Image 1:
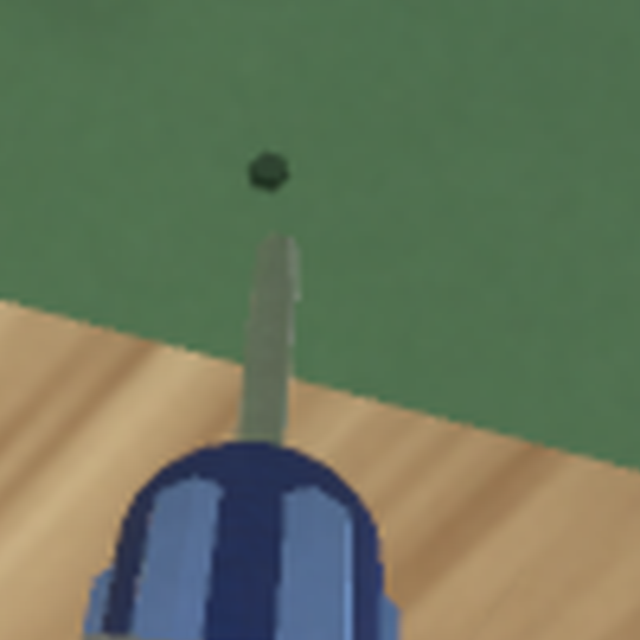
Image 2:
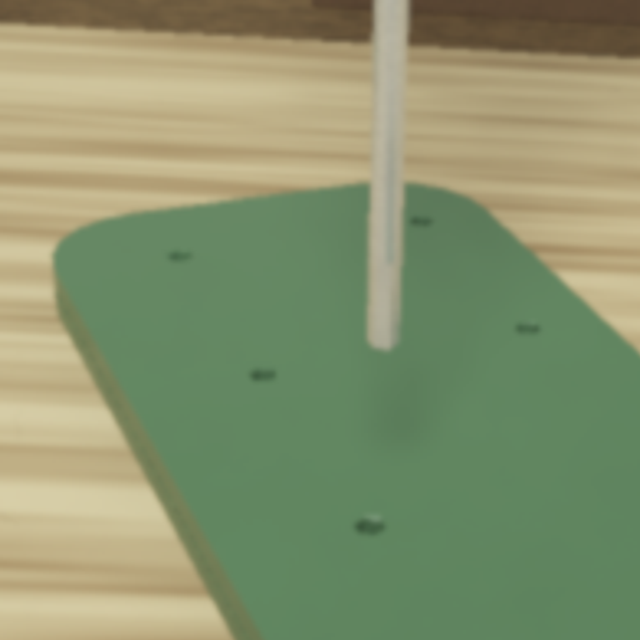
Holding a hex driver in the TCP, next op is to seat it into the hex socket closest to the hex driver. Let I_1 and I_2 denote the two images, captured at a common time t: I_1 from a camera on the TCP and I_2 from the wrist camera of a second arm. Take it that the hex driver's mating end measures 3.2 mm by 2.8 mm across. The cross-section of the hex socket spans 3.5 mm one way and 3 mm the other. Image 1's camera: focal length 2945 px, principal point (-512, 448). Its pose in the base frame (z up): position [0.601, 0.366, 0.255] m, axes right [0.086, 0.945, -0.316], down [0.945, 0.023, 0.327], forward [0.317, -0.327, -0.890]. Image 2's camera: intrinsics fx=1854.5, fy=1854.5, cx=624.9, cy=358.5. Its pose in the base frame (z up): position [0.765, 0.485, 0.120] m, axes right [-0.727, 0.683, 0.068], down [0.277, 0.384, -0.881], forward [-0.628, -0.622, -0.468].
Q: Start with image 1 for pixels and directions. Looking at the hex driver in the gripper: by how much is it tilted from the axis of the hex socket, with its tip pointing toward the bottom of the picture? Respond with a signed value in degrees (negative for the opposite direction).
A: -1
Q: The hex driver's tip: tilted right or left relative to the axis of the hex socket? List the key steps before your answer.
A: Tip at (277, 251)
50 mm back along its center line: (254, 486)
If it were straight, that would be at (214, 470)
The difference has a component of 41.6 px right
At about 16.88 px/mm, that's 41.6 / 16.88 = 2.5 mm
Its back end leans asin(2.5 / 50) = 3° that way, so its tip points left
Answer: Left
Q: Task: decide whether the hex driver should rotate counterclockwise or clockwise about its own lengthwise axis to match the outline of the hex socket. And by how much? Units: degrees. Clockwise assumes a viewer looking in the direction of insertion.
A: Unclear from this view: somewhere between 12 degrees clockwise and 26 degrees counterclockwise. A closer look or another angle would help.
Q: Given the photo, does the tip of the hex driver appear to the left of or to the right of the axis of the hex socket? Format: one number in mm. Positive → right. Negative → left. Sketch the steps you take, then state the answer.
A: Tip at (277, 251), hex socket at (267, 171)
Gap along the axis ≈ 23.7 mm
Pushed straight in, it lands at (299, 175)
Its miss has a component of 32.4 px right
Scale that way ≈ 12.36 px/mm
Offset = 32.4 / 12.36 = 2.6 mm
Answer: +2.6
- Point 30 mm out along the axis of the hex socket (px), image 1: (235, 269)
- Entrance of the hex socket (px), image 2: (369, 525)
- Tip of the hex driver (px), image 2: (383, 343)
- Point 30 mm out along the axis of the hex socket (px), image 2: (370, 278)
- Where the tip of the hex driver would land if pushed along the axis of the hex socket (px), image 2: (381, 537)
